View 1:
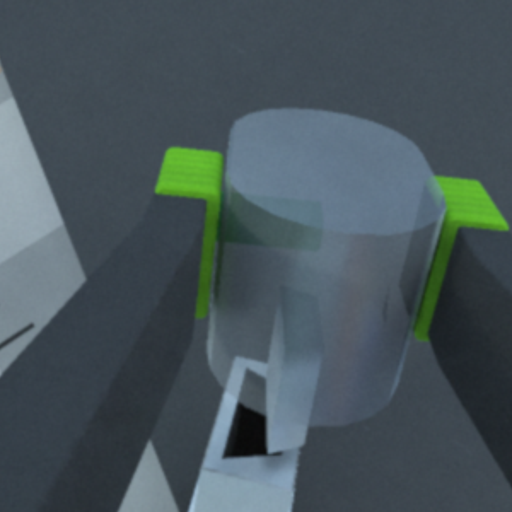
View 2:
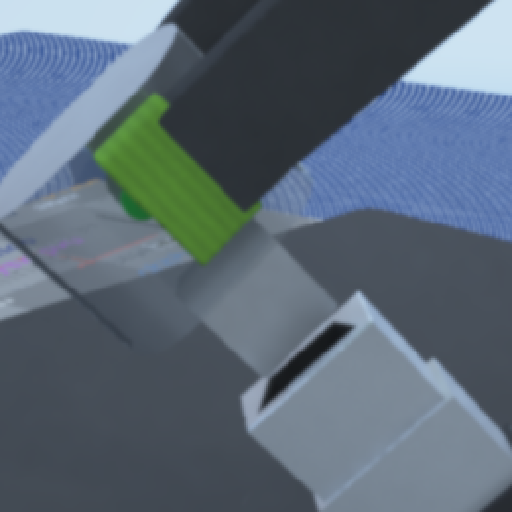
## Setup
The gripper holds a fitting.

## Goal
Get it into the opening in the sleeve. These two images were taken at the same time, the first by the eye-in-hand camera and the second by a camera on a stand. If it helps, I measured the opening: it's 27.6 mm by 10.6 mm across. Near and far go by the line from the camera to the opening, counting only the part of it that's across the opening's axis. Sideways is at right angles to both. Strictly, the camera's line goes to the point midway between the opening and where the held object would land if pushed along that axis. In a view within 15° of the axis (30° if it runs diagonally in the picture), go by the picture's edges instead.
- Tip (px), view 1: (283, 416)
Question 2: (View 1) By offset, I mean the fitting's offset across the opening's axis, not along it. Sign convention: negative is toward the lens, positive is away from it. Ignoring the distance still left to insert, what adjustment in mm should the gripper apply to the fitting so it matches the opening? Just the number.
1.5
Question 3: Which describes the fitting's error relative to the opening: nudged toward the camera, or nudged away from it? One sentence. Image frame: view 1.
It's nudged toward the camera.
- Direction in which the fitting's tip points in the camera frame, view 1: [-0.12, 0.88, 0.45]
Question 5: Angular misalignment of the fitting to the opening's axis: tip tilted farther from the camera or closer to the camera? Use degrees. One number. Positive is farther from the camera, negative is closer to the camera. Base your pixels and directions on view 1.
0
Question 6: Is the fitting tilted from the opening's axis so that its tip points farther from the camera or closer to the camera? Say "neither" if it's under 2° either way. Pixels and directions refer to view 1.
neither
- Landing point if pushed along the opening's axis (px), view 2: (306, 347)
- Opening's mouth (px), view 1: (261, 415)
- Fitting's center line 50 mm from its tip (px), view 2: (127, 169)
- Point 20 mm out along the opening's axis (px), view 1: (276, 346)
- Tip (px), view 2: (297, 338)
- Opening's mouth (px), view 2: (303, 360)
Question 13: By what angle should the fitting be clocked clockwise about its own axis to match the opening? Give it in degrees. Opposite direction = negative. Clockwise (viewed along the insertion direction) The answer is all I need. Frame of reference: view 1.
9
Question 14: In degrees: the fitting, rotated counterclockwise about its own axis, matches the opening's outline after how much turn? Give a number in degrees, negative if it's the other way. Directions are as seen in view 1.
-9
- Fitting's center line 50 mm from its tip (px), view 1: (320, 219)
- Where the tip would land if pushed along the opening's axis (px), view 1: (281, 425)
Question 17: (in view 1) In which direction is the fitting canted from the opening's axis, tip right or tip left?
Right
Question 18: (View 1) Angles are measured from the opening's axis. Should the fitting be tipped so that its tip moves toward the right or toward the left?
Its tip should move toward the left.
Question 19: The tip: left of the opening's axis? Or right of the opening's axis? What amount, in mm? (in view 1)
Right, 4.9 mm
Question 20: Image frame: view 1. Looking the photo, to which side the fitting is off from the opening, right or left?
Right
